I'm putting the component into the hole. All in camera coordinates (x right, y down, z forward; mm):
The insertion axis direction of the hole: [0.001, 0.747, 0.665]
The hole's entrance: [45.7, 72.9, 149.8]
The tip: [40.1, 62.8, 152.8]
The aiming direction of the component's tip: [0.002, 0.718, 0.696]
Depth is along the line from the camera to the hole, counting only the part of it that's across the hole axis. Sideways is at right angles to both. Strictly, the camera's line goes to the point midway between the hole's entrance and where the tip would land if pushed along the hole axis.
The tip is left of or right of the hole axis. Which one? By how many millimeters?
Left, 9.5 mm
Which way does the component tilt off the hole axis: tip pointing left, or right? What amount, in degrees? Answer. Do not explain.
Left, 1°
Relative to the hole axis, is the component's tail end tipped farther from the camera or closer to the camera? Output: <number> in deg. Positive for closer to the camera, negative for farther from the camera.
2
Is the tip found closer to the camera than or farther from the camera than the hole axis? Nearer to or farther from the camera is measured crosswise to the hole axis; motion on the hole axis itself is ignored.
Farther
